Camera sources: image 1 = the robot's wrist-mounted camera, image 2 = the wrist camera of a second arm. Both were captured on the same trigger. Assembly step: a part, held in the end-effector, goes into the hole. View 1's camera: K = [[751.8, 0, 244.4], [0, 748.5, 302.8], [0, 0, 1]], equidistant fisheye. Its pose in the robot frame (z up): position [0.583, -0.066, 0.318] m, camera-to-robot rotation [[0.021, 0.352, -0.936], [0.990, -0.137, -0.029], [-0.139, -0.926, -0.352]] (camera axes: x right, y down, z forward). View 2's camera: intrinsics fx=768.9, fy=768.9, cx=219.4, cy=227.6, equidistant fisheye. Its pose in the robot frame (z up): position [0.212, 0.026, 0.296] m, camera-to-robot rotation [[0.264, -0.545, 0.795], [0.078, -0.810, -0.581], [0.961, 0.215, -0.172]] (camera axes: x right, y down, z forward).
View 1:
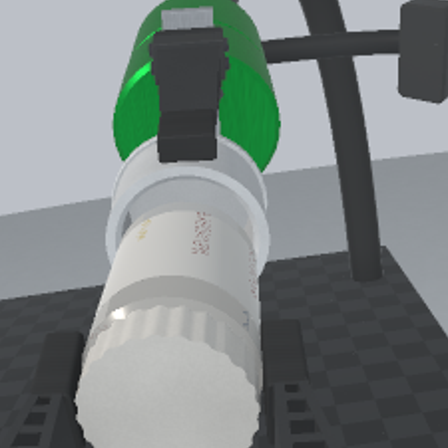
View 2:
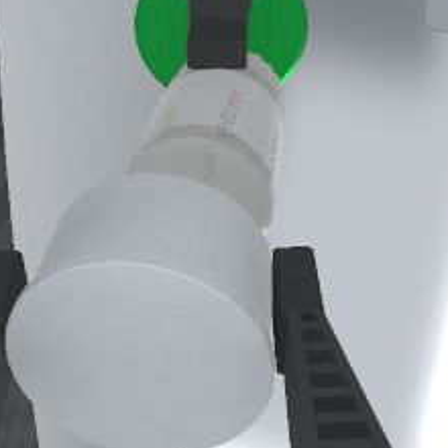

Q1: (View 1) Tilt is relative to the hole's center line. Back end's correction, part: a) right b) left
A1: a
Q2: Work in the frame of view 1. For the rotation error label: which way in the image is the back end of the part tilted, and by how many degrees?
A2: Left, 2°
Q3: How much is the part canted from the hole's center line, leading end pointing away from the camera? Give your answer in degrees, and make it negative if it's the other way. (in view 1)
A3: 2
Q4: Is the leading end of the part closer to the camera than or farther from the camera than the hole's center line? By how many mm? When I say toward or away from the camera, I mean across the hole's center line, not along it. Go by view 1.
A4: closer, 5 mm
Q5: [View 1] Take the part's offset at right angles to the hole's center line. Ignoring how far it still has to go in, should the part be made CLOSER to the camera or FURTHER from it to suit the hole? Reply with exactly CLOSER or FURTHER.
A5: FURTHER
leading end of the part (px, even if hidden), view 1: (186, 264)
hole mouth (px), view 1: (187, 243)
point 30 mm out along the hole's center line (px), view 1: (185, 288)
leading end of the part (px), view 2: (193, 210)
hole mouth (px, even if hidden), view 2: (161, 269)
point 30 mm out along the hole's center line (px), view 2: (178, 200)
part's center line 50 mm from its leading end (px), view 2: (219, 127)
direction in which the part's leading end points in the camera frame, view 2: [-0.13, 0.55, -0.83]
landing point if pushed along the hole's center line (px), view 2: (181, 267)
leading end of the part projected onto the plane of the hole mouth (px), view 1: (188, 229)
